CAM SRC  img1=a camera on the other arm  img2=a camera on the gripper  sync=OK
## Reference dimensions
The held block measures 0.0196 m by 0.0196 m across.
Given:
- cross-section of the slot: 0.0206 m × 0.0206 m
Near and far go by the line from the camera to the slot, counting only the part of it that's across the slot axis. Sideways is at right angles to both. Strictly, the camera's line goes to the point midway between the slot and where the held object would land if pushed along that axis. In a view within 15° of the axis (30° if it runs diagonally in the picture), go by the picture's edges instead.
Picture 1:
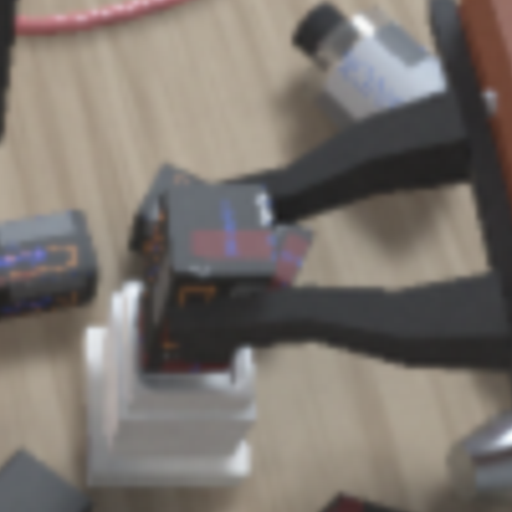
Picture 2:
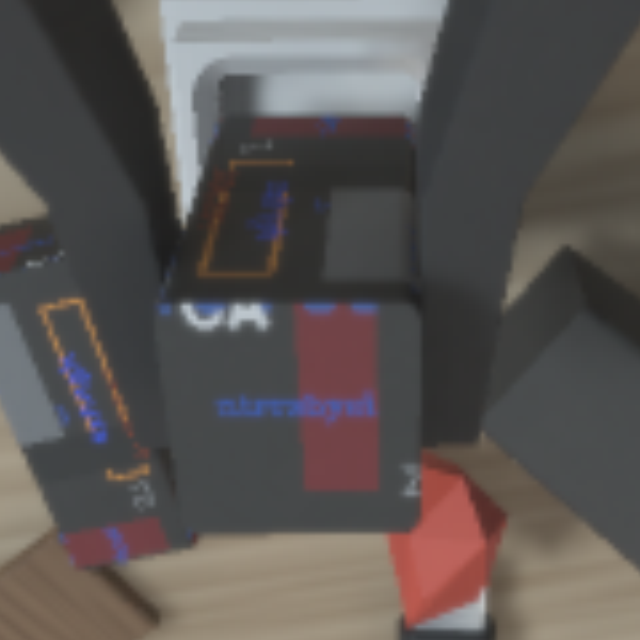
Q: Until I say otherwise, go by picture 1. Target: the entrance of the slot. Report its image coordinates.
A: (190, 340)

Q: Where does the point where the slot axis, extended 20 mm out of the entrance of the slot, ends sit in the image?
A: (205, 299)

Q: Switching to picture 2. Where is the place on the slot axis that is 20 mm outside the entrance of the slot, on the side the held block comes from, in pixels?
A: (314, 262)

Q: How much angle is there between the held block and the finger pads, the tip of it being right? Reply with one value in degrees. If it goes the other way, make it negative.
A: 0

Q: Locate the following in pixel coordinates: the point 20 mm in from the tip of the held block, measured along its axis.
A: (309, 295)

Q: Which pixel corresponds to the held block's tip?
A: (318, 216)

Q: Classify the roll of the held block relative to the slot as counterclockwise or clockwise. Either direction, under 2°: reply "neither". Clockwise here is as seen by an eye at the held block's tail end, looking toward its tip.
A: neither

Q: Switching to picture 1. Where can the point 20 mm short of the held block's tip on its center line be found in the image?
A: (198, 290)

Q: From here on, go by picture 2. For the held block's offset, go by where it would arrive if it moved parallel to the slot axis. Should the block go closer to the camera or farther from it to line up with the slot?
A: Closer

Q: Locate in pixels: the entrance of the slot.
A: (320, 187)

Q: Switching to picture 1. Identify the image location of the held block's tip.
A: (183, 333)

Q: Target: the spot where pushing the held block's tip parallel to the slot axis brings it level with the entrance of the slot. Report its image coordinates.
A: (181, 339)

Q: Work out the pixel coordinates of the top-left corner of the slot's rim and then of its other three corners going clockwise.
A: (141, 298), (231, 299), (239, 383), (146, 382)

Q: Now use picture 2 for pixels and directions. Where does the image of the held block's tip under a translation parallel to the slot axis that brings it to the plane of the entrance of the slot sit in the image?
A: (319, 207)
